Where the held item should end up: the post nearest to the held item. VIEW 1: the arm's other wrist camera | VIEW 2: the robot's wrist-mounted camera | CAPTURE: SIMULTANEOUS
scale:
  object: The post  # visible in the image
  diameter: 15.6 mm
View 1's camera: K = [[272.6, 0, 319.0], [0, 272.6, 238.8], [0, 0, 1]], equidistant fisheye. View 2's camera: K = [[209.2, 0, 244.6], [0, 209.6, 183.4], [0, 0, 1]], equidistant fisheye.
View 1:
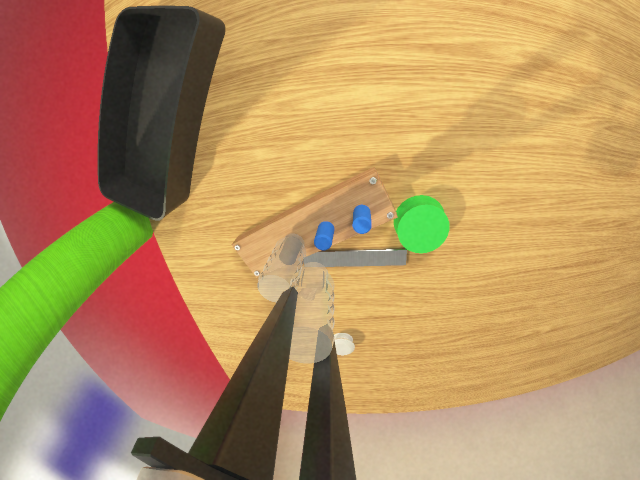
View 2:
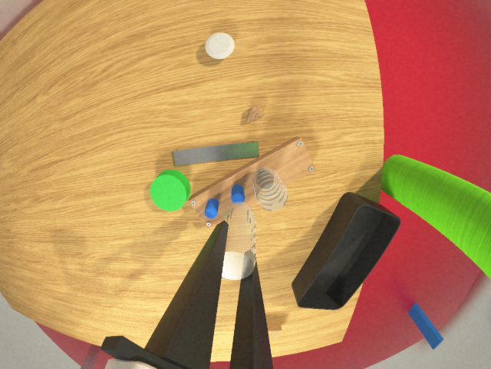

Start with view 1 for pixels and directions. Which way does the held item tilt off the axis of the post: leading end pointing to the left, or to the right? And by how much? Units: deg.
left, 4°

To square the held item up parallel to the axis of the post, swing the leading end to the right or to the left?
right

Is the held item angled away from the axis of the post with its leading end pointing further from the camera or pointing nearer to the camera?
further

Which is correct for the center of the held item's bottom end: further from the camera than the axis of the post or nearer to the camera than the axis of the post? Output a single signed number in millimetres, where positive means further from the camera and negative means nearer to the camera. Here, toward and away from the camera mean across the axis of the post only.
4

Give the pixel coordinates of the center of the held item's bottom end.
(313, 274)

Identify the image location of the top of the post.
(322, 243)

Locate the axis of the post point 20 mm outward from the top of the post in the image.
(319, 256)

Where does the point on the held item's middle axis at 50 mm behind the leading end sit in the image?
(308, 319)

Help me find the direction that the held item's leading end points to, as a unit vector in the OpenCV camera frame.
[0.05, -0.40, 0.91]

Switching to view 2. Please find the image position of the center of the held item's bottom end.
(240, 211)

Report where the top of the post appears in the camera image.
(237, 198)

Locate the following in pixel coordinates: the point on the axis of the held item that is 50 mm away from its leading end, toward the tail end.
(235, 245)

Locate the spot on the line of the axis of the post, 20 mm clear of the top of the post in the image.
(238, 206)

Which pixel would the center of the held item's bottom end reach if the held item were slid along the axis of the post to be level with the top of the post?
(239, 196)

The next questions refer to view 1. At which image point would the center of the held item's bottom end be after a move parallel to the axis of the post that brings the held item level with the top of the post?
(320, 246)

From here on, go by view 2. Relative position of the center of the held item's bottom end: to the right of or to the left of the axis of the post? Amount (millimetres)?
right, 2 mm

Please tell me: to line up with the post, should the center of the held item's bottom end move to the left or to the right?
left

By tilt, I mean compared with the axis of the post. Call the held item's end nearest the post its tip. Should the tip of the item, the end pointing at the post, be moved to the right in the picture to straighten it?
No

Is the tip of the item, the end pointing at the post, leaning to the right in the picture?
Yes
